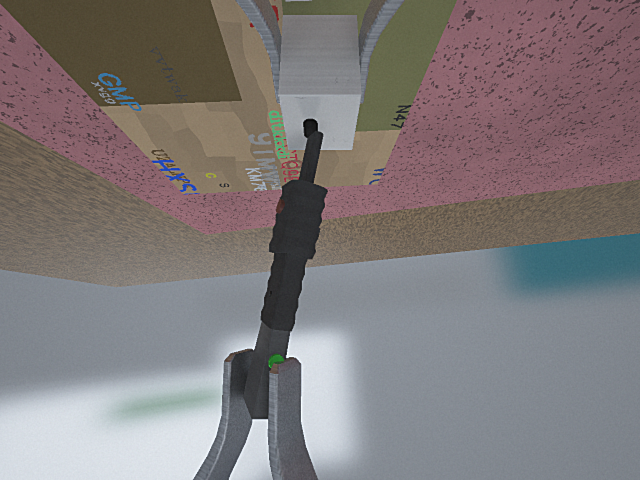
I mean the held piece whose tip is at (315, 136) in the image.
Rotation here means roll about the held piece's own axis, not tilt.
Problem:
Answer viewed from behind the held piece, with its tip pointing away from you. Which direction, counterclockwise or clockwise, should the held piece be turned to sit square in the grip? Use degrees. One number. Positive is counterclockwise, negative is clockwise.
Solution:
-31
